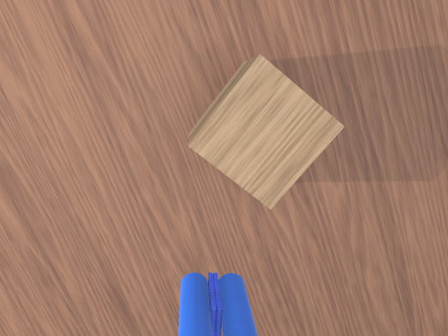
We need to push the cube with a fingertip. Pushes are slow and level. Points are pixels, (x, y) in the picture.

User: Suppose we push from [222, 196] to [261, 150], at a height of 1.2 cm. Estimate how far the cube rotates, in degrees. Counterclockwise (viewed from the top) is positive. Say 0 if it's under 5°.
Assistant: 30
